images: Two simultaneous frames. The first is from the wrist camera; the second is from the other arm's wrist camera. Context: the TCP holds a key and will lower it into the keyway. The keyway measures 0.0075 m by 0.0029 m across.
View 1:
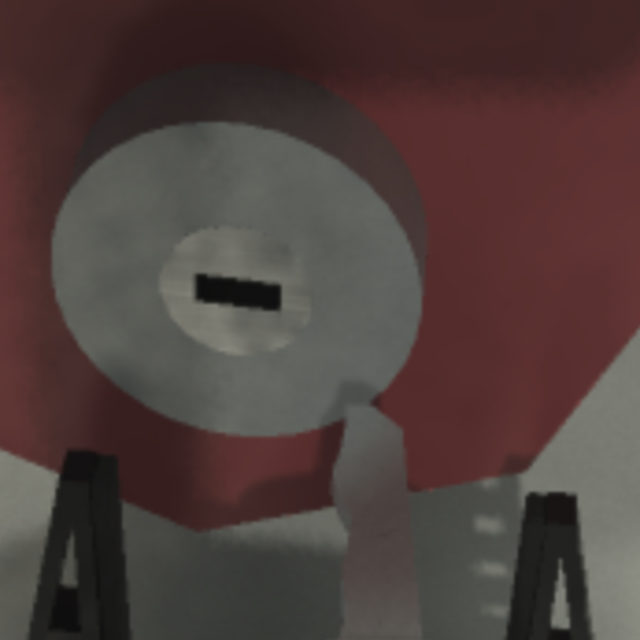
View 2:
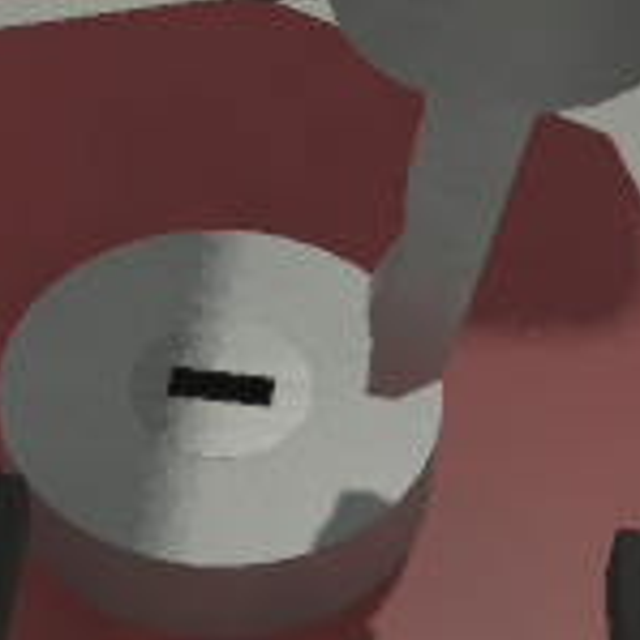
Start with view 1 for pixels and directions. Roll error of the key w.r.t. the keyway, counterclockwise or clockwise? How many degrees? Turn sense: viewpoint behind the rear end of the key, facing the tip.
counterclockwise, 2°
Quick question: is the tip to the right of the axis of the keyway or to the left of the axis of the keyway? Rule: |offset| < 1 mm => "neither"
right
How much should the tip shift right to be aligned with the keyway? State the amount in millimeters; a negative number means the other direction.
-12
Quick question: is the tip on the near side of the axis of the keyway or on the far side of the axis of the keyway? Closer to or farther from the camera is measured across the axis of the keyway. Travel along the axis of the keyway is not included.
far side
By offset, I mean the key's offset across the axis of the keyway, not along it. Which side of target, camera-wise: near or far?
Far.
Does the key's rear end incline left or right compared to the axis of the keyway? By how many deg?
right, 8°
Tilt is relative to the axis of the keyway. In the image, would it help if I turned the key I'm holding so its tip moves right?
Yes
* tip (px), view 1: (358, 416)
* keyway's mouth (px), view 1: (237, 292)
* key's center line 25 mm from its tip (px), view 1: (374, 634)
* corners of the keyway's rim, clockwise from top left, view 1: (193, 272), (281, 283), (280, 311), (193, 300)
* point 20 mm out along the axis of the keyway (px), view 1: (205, 446)
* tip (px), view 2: (381, 383)
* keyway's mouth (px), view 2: (221, 387)
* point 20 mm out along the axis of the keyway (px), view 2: (222, 180)
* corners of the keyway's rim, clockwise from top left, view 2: (172, 366), (276, 378), (271, 408), (166, 396)
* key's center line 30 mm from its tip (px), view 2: (488, 42)
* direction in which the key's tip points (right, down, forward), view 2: [-0.21, 0.55, 0.81]
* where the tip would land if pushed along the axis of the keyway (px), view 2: (374, 459)
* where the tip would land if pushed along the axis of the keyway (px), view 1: (365, 356)
